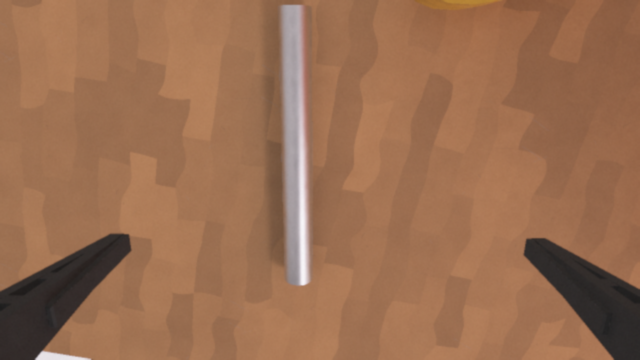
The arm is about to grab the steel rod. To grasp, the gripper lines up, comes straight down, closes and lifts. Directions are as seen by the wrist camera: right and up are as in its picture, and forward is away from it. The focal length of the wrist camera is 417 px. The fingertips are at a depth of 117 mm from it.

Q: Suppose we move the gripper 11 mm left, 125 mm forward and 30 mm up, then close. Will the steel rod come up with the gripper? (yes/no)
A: yes

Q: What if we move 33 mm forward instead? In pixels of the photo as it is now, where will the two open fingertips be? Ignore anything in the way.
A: [172, 228] and [478, 231]

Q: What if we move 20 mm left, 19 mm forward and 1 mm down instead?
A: [98, 237] and [434, 240]

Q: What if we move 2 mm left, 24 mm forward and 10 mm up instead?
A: [156, 201] and [482, 205]

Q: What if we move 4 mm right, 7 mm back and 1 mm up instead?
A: [136, 243] and [553, 248]

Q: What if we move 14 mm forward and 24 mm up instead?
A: [151, 157] and [501, 160]

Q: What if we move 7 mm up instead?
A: [131, 216] and [524, 220]
